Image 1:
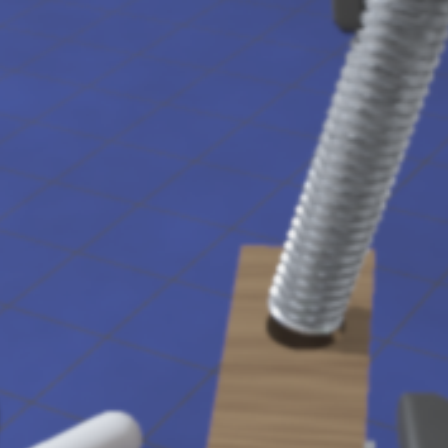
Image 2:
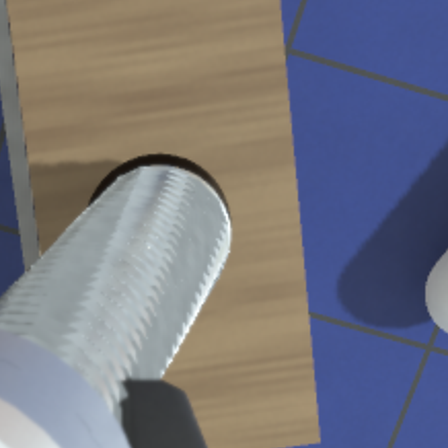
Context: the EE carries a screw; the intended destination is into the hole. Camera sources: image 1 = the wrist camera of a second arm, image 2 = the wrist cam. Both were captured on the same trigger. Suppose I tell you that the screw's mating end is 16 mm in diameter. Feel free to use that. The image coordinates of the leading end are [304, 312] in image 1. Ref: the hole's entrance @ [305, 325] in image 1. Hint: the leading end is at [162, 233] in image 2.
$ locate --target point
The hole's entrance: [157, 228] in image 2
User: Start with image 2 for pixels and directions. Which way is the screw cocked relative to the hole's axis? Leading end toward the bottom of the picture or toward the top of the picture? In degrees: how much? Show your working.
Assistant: Leading end at [162, 233]
50 mm back along its center line: [64, 362]
If it were straight, that would be at [218, 312]
The difference has a component of 53.9 px toward the bottom of the picture
At about 11.74 px/mm, that's 53.9 / 11.74 = 4.6 mm
Its back end leans asin(4.6 / 50) = 5° that way, so its leading end points toward the top of the picture
Answer: 5 degrees up
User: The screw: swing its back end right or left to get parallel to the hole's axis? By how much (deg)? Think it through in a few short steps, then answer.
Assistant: Leading end at [162, 233]
50 mm back along its center line: [64, 362]
If it were straight, that would be at [218, 312]
The difference has a component of 150.9 px left
At about 11.9 px/mm, that's 150.9 / 11.9 = 12.7 mm
Its back end leans asin(12.7 / 50) = 15° that way, so its leading end points right
Answer: 15 degrees right
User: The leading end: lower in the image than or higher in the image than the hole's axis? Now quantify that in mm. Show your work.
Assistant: Leading end at [162, 233], hole at [157, 228]
Gap along the axis ≈ 3.2 mm
Pushed straight in, it lands at [160, 229]
Its miss has a component of 1.6 px toward the bottom of the picture
Scale that way ≈ 8.85 px/mm
Offset = 1.6 / 8.85 = 0.2 mm
Answer: 0.2 mm lower
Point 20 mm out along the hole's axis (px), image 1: [306, 245]
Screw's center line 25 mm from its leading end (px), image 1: [340, 209]
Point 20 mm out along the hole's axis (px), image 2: [175, 253]
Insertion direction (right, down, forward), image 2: [0.00, -0.28, 0.96]
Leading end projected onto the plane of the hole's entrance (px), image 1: [304, 324]
